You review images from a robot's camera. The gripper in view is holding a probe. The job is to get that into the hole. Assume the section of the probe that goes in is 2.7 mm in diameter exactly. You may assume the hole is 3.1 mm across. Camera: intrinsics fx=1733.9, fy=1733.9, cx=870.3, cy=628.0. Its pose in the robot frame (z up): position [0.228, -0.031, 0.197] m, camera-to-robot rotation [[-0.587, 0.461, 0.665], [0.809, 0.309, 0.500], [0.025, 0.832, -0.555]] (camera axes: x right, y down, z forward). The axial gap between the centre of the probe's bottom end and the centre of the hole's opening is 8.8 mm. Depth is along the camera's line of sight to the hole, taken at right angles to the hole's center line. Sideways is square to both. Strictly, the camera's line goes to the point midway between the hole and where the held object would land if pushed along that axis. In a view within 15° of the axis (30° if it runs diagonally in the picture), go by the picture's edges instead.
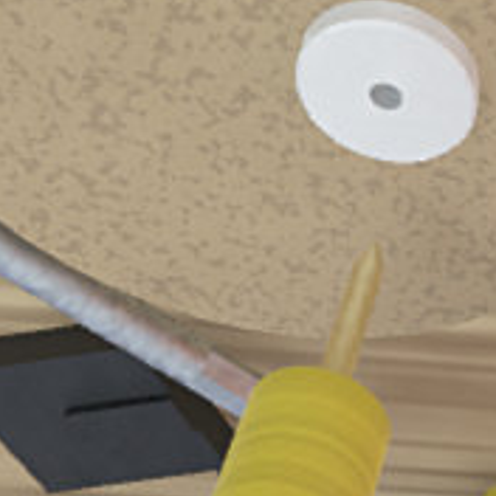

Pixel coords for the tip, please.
[377, 243]

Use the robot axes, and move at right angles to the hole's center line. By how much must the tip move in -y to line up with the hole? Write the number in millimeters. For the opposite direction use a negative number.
+4.1

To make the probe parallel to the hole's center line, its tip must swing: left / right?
left

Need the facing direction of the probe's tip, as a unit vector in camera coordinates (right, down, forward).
[0.00, -0.74, 0.67]

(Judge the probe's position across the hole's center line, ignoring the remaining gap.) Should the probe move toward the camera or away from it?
toward

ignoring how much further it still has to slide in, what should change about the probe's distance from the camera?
make it closer

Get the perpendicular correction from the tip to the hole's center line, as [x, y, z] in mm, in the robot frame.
[-9.0, -4.1, 0.0]

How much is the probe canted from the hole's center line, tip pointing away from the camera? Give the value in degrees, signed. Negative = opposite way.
+7

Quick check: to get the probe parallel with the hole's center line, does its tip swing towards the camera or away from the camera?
towards

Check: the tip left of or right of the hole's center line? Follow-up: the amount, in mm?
right, 1.6 mm

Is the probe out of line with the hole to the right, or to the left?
right

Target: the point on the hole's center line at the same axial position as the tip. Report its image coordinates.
[373, 162]

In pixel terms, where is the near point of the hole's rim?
[388, 83]

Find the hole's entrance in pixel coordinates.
[386, 96]

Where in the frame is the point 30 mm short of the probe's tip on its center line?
[306, 461]

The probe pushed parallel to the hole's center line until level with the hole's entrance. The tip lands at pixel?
[389, 178]

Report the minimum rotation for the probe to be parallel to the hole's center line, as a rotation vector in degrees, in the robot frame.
[-6, 6, 0]

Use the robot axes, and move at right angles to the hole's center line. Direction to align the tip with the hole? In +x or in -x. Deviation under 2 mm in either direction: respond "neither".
-x

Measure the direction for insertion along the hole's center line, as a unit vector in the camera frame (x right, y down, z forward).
[-0.02, -0.83, 0.55]
